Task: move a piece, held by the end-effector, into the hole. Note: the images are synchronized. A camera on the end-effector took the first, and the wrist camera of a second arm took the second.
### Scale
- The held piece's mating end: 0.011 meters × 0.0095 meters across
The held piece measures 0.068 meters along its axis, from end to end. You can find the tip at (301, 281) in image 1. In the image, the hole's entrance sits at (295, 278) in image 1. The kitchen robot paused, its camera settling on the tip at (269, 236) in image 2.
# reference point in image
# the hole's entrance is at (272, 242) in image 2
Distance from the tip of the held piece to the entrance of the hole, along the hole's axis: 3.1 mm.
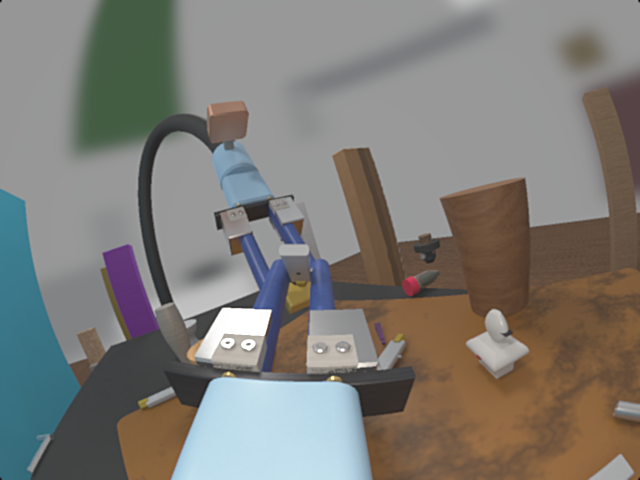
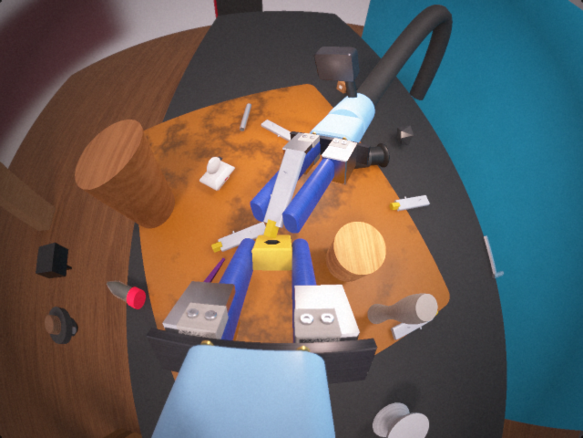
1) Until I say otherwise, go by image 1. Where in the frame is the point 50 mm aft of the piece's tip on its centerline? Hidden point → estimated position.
(296, 260)
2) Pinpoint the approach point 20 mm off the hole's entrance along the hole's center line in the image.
(299, 265)
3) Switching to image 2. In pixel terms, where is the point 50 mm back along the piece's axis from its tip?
(289, 173)
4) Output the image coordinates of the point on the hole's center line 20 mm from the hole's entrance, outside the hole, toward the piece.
(271, 215)
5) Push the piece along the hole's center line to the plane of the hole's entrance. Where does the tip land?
(269, 240)
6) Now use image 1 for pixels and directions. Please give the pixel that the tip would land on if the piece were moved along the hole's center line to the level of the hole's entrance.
(301, 282)
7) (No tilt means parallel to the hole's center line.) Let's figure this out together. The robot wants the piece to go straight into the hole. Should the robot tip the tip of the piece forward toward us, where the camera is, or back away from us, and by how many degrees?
Forward toward us, 18 degrees.
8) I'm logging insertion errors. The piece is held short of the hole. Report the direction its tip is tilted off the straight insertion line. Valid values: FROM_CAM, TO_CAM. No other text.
FROM_CAM
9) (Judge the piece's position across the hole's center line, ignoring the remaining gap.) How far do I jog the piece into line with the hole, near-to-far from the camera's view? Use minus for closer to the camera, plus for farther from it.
+2.4 mm
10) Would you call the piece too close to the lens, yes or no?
Yes
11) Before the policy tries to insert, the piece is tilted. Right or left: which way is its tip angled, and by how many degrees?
Right, 8 degrees
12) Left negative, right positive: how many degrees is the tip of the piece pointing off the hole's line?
8°
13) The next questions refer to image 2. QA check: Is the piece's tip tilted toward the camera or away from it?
The tip is tilted 7° toward the camera.
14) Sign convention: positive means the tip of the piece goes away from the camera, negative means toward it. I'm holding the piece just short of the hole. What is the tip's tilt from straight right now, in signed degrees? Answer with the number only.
-7
